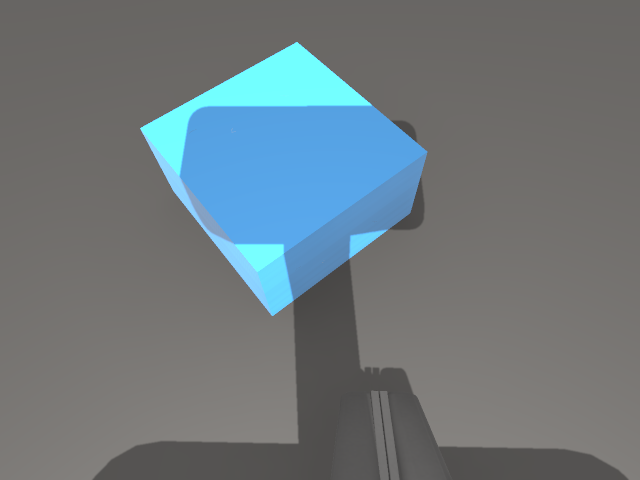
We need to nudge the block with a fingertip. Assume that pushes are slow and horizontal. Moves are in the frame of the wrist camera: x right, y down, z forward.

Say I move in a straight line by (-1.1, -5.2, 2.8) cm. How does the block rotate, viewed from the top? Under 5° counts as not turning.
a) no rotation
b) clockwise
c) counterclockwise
c

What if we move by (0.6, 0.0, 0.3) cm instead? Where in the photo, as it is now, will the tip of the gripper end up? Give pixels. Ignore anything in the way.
(402, 393)

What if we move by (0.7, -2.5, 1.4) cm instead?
(397, 280)
